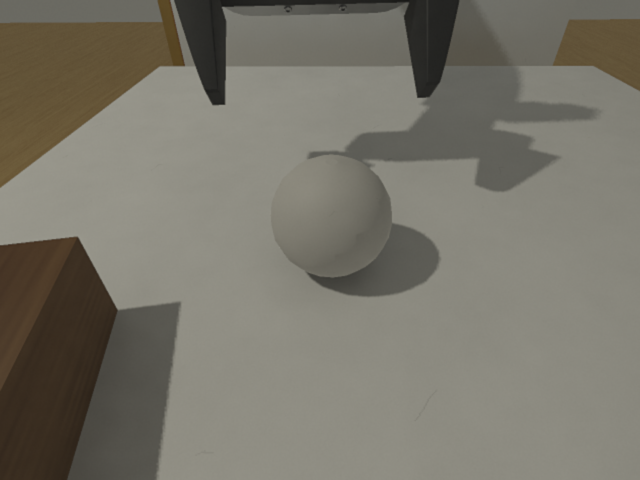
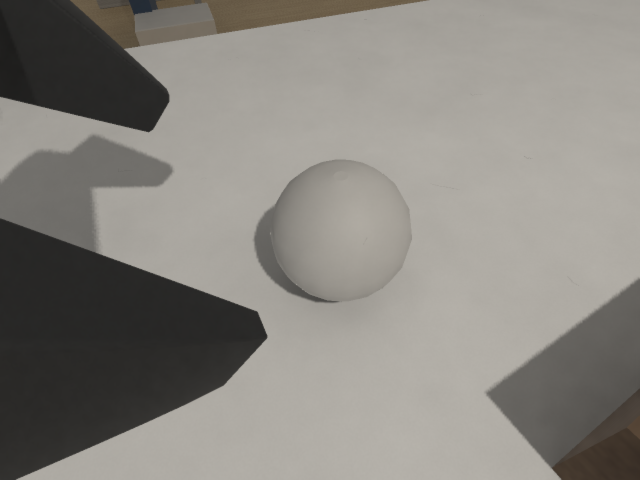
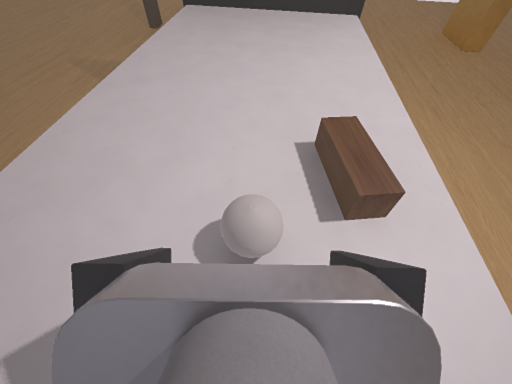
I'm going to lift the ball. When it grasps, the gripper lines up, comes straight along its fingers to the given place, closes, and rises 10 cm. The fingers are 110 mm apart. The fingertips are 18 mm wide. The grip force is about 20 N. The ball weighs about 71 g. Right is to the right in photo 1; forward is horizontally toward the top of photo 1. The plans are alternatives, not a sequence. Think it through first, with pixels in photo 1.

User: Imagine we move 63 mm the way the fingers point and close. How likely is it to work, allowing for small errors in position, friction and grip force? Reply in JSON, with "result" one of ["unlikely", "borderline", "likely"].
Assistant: Open fingertips: (226, 213) and (431, 203)
Their height above the table: 28 mm
Way in: clear.
The fingers overlap it by 25 mm from their tips.
Width at the pads: 59 mm
Once gripped, the pads press on it about 15° from head-on.
Weight: about 71 g
Center of mass: (331, 216)
The pads can hold that.
Answer: {"result": "likely"}

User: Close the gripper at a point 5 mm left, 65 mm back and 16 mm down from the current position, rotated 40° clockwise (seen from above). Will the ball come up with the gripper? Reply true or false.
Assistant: Open fingertips: (226, 150) and (430, 225)
Their height above the table: 57 mm
Way in: clear.
The fingers overlap it by 15 mm from their tips.
They meet a corner or a slope.
That's too steep for friction to hold.
Answer: false

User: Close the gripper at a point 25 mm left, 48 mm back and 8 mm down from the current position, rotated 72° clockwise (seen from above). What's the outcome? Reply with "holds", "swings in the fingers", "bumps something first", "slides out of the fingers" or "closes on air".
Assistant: Open fingertips: (242, 110) and (312, 213)
Their height above the table: 64 mm
Way in: clear.
Between the pads: nothing. They close 3 mm to the side of it.
Answer: closes on air
